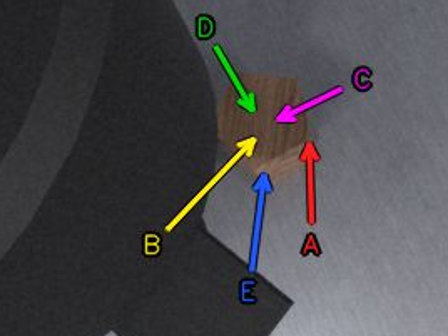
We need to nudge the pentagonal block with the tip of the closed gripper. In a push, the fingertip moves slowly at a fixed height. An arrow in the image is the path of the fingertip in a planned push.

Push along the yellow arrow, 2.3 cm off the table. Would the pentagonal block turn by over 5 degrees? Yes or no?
No
